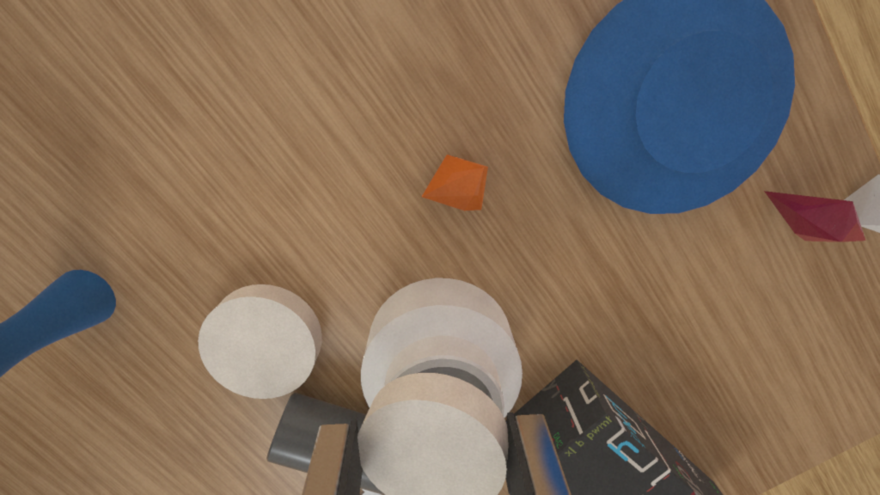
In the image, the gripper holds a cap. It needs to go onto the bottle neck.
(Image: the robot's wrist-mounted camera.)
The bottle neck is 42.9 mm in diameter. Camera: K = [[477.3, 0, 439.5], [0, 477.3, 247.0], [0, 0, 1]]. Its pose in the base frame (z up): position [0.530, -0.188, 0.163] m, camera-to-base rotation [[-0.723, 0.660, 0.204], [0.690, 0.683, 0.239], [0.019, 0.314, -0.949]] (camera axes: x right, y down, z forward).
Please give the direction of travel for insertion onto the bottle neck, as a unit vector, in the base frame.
[0.00, 0.00, -1.00]

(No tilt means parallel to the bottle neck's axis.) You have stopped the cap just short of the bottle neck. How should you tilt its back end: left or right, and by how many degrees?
Right, 12°

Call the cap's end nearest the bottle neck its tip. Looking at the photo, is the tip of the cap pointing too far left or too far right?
It's pointing too far right.

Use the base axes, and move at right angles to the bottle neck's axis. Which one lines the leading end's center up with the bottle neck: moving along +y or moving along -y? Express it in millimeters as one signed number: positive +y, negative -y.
0.5

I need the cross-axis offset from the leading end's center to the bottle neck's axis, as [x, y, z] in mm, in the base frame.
[-2.3, 0.5, 0.0]

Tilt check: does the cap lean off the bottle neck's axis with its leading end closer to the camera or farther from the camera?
closer

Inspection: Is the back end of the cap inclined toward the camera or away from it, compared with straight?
The back end is inclined 5° away from the camera.

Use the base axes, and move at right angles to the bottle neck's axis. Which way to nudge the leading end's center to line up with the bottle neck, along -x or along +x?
-x

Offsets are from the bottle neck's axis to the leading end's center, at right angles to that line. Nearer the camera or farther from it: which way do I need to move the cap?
Nearer the camera.

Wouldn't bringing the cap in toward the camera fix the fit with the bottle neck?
Yes
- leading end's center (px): [437, 430]
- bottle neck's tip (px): [443, 410]
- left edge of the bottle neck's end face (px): [383, 412]
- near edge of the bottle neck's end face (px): [441, 358]
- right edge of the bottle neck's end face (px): [502, 408]
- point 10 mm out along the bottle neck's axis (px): [443, 430]
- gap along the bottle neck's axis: 8.3 mm
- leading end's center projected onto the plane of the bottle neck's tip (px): [437, 413]
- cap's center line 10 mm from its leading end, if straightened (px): [437, 451]
